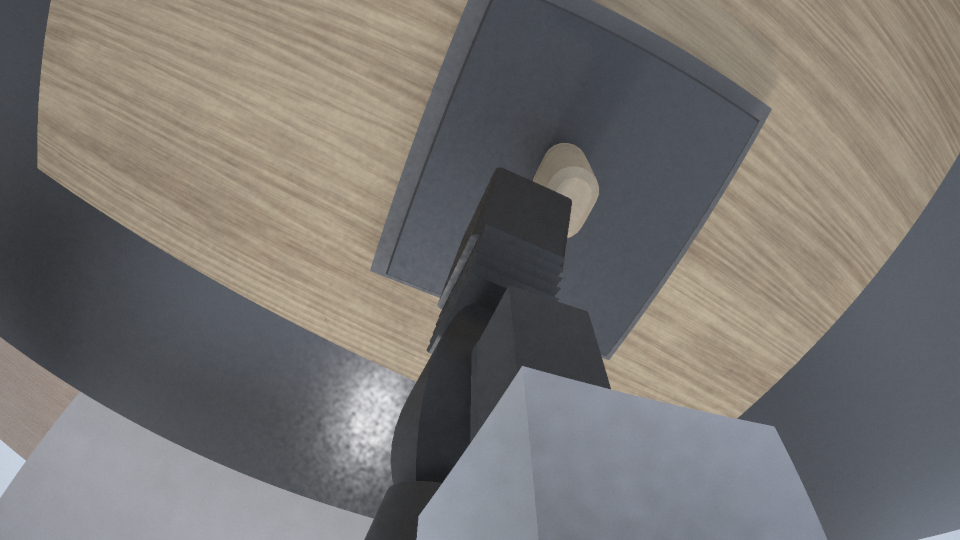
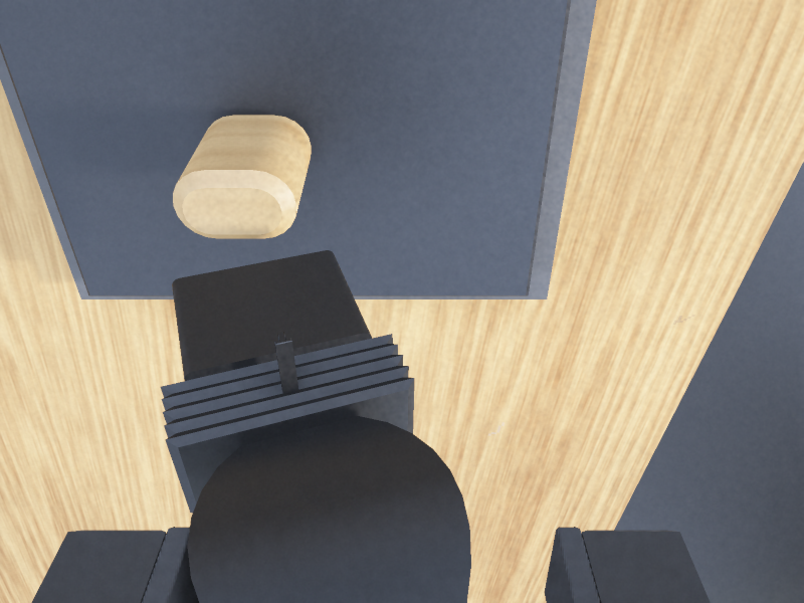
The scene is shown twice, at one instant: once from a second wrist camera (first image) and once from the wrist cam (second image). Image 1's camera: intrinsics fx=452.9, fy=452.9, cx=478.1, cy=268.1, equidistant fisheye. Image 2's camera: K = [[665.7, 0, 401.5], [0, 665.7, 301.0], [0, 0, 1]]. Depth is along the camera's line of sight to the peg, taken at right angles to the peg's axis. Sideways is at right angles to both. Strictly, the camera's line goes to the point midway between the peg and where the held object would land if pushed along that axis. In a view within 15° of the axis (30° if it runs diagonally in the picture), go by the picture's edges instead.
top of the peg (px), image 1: (567, 207)
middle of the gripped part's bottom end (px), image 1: (513, 221)
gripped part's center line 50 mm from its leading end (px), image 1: (450, 445)
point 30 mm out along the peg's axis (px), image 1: (582, 274)
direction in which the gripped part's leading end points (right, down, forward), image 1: [0.23, -0.72, 0.65]
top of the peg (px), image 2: (232, 212)
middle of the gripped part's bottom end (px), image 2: (261, 306)
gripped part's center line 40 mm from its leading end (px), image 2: (324, 526)
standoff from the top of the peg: 9.1 mm
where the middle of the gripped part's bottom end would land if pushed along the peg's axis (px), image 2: (270, 272)
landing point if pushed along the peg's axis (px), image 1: (514, 204)
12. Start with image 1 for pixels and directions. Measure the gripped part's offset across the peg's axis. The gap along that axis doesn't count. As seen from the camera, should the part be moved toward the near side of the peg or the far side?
far
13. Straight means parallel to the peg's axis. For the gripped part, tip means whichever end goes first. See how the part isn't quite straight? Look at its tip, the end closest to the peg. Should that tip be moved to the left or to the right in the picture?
Left
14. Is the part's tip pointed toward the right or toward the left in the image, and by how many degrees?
Toward the right, 12°
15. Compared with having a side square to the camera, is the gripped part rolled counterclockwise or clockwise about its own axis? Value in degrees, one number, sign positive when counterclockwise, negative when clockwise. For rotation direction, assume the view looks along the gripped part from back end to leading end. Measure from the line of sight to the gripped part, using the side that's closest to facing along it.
-11
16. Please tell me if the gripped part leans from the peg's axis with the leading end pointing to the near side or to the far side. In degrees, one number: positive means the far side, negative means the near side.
-15
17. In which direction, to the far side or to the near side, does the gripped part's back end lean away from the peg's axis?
far side
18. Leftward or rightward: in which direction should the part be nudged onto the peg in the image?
Rightward
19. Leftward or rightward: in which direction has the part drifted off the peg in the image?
Leftward
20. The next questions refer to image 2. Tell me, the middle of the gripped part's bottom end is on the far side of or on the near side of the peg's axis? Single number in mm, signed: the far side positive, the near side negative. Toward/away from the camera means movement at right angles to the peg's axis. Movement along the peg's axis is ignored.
+8.8
